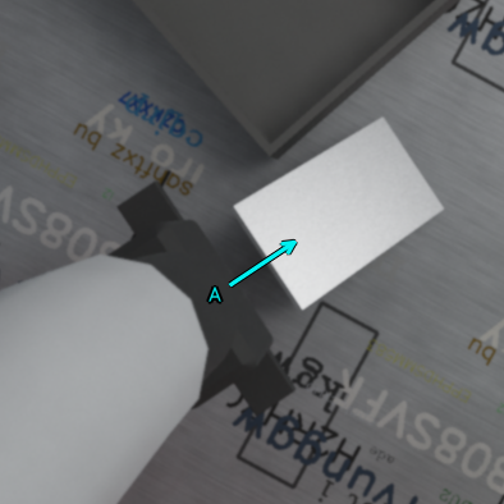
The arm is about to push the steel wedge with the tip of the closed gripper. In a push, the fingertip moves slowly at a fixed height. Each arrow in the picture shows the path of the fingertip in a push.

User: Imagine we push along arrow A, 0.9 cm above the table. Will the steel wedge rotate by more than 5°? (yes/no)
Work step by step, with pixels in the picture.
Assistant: The push goes from (230, 284) to (294, 242).
In the picture, it goes mostly right.
The center of mass is at (323, 222).
The push's line passes through the center of mass.
Pushing right, through the center of mass, slides it with almost no turn.
Answer: no
